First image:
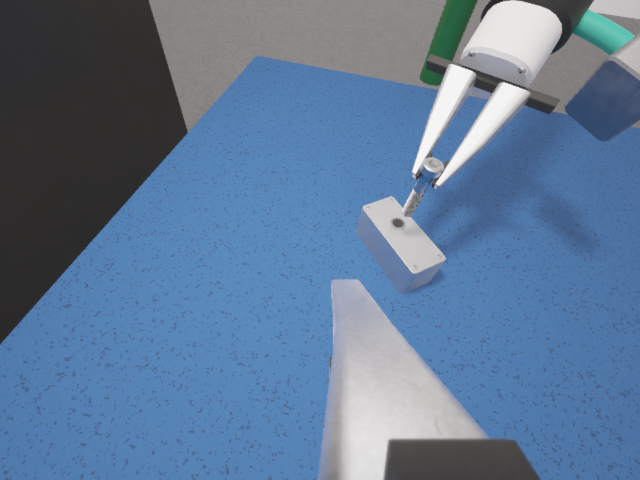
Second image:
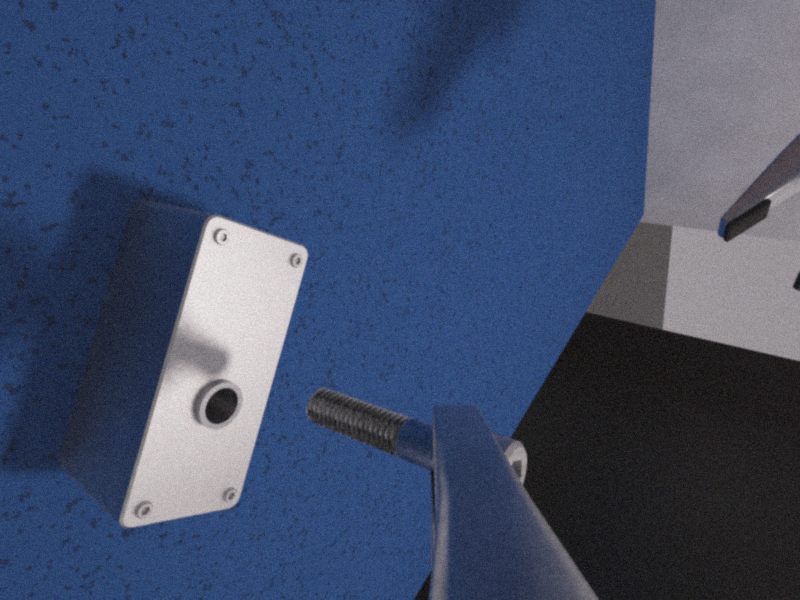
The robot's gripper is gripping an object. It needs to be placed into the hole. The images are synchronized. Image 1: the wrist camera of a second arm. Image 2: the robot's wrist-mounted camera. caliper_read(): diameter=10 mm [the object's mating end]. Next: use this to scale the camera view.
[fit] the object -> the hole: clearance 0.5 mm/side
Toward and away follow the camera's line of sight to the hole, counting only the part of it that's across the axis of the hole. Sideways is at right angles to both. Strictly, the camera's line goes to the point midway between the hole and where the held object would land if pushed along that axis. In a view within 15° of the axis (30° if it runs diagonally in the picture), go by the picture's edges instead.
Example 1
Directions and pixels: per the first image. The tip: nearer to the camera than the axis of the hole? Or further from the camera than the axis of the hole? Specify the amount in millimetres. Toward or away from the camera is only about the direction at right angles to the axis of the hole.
12.5 mm nearer
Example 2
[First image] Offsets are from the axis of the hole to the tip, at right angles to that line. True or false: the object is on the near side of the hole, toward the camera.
True
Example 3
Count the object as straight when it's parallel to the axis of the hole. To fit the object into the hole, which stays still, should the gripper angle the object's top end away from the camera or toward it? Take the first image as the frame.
Angle the top end 2 degrees away from the camera.
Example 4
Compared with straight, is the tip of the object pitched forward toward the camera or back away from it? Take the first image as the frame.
The tip is pitched back away from the camera.
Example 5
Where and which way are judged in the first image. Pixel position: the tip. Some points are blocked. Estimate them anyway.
x=406, y=213
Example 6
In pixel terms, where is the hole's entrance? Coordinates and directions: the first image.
x=397, y=223
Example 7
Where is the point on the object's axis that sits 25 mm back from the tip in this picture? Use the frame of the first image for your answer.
x=417, y=193
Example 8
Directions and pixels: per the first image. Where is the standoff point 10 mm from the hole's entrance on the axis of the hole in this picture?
x=400, y=216
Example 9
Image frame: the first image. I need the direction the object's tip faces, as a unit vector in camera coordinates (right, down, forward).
[-0.09, 0.55, 0.83]
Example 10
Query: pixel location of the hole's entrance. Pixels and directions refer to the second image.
x=222, y=405
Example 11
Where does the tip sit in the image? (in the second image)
x=318, y=404
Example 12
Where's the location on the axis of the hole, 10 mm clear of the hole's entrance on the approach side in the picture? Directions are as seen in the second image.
x=243, y=417
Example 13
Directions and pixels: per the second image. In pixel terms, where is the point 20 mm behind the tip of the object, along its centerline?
x=375, y=426
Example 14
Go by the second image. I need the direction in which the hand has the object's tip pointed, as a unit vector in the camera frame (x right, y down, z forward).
[-0.80, -0.15, 0.58]
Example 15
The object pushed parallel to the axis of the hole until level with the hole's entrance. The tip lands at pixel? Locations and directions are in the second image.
x=253, y=373
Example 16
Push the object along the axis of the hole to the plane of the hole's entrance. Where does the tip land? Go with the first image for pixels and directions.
x=397, y=233
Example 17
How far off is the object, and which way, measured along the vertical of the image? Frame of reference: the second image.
12.2 mm toward the top
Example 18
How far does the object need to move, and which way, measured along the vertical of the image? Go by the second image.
12.2 mm toward the bottom
